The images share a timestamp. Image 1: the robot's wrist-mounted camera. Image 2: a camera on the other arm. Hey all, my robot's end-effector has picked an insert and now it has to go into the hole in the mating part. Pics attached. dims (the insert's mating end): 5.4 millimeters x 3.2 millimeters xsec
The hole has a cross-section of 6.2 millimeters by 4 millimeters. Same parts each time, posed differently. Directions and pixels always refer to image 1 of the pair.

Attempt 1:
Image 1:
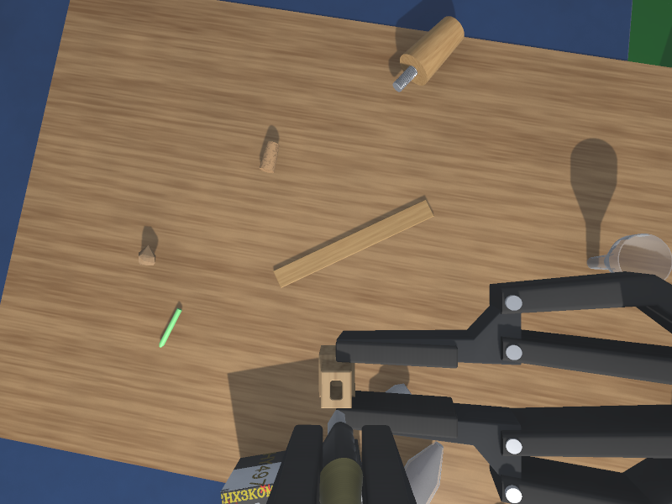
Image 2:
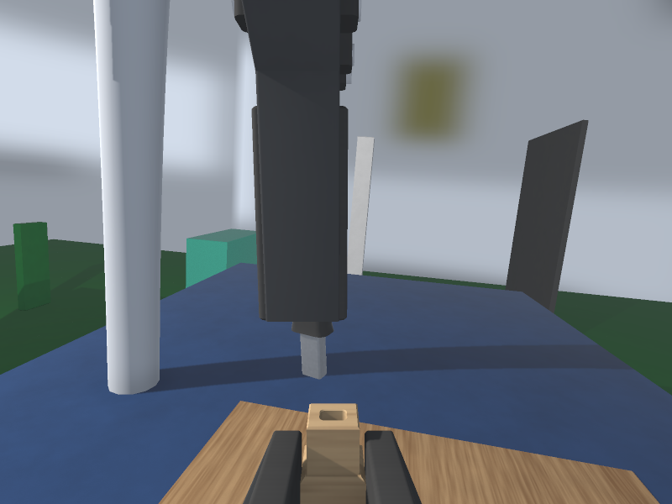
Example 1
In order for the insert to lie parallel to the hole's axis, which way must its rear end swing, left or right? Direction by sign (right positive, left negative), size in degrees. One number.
-3.0
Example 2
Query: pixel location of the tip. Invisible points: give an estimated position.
[336, 419]
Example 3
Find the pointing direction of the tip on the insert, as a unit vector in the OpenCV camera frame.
[-0.03, -0.04, 1.00]
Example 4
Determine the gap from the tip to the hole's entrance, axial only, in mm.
11

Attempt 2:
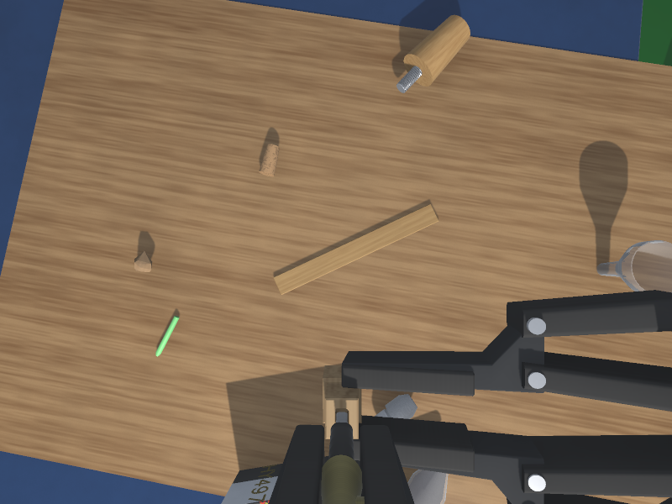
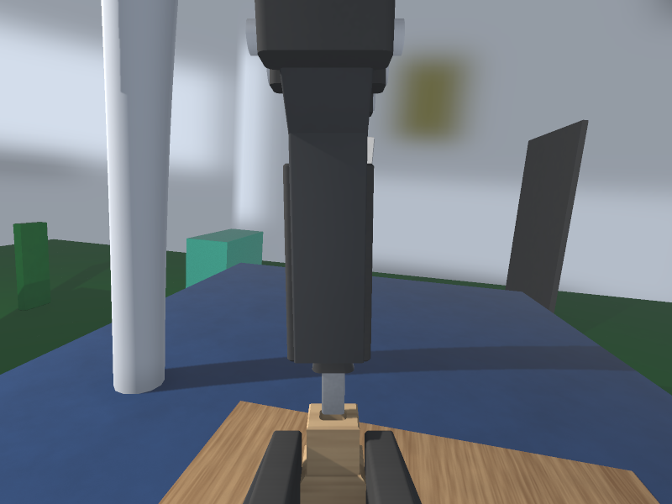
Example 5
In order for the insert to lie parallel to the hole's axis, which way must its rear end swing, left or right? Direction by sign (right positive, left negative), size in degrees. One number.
0.0
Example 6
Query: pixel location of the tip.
[341, 420]
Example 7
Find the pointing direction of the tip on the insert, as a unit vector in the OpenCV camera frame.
[0.02, -0.01, 1.00]
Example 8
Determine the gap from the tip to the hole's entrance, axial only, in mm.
1

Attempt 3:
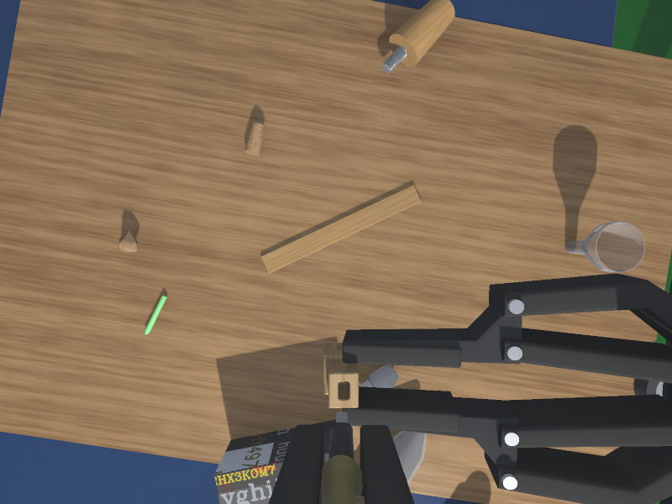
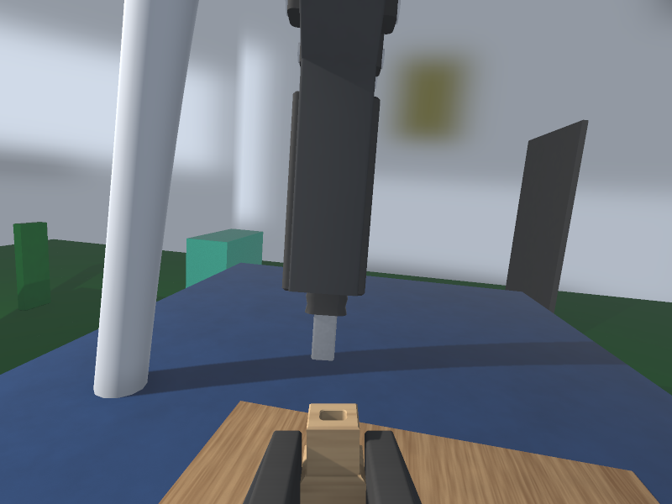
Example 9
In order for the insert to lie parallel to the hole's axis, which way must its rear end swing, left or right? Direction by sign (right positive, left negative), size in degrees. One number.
3.1
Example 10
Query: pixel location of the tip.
[341, 420]
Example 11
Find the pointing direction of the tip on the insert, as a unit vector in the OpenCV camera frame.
[0.02, -0.01, 1.00]
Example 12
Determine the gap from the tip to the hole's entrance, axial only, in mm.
14

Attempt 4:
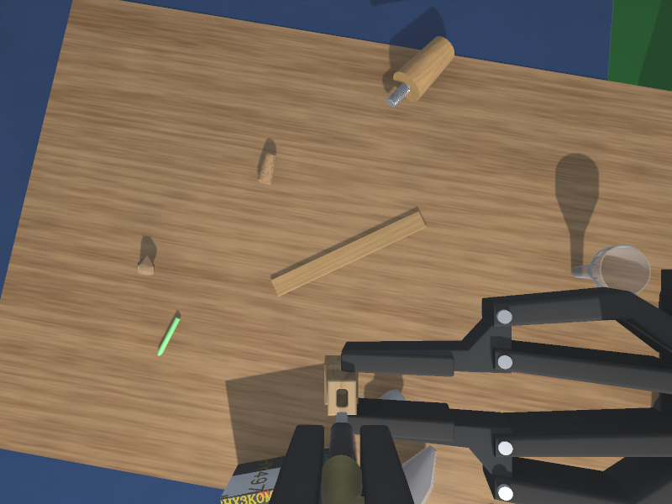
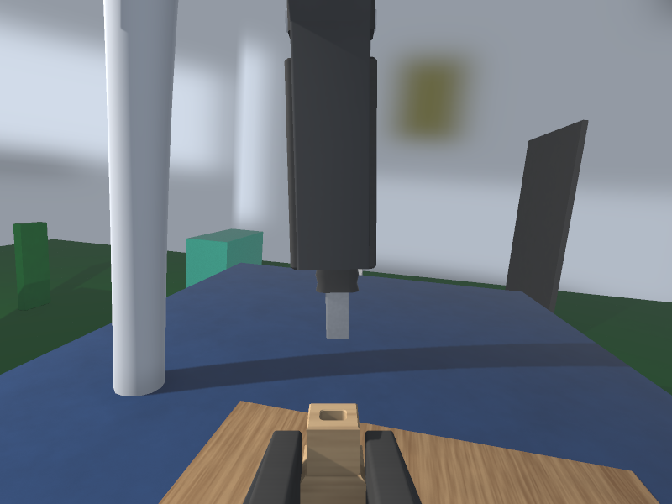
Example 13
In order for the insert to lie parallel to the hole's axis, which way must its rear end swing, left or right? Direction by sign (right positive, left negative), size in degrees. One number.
1.6
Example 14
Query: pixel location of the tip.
[341, 420]
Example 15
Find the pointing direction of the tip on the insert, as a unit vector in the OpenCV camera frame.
[0.02, -0.01, 1.00]
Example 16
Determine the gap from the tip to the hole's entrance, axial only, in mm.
20

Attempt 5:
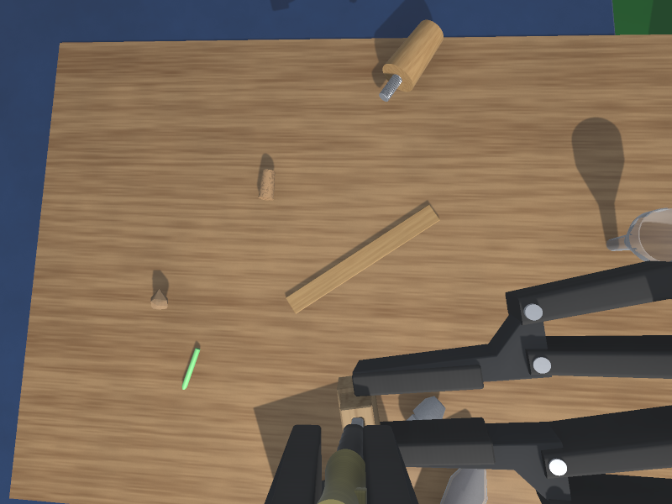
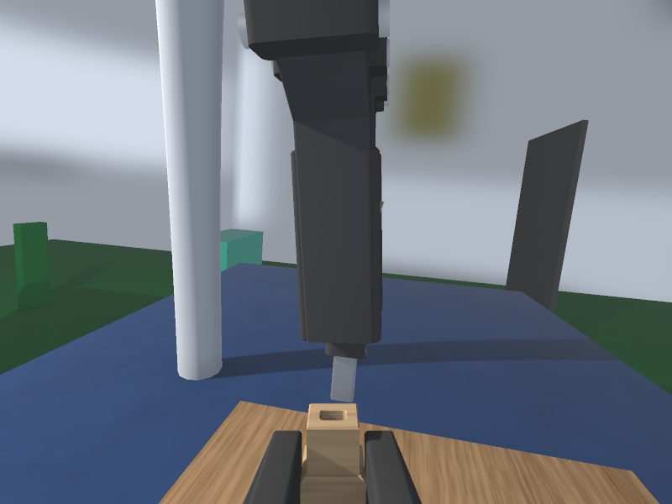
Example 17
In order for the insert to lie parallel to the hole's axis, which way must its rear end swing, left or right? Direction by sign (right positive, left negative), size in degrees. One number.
5.1
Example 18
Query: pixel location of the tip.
[357, 427]
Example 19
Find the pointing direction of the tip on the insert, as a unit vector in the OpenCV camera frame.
[0.15, 0.08, 0.99]
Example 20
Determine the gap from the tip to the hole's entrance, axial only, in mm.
4
